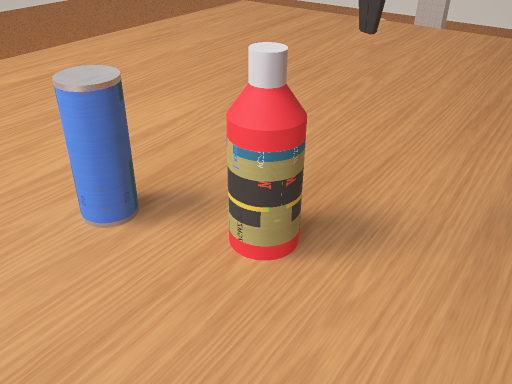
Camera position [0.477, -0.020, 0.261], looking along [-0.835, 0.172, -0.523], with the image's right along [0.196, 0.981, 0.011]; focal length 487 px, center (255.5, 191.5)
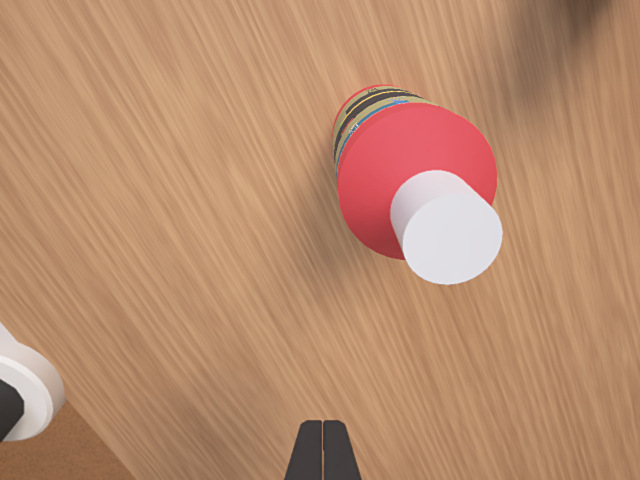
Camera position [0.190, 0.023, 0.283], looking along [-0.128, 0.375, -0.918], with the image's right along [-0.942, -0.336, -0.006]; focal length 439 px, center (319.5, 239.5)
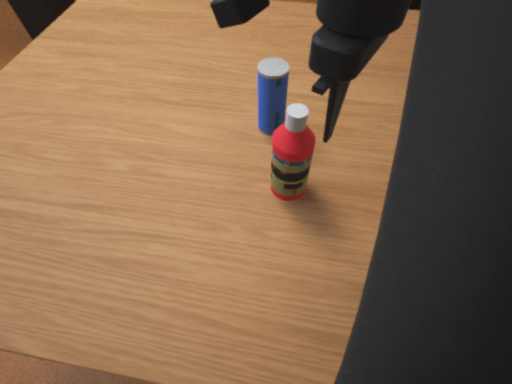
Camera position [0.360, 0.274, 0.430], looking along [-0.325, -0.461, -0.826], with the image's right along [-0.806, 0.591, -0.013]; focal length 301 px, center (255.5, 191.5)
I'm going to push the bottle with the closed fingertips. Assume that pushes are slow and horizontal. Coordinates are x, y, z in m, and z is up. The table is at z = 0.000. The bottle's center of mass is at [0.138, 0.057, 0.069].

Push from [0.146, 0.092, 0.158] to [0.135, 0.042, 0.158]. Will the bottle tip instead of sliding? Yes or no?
Yes
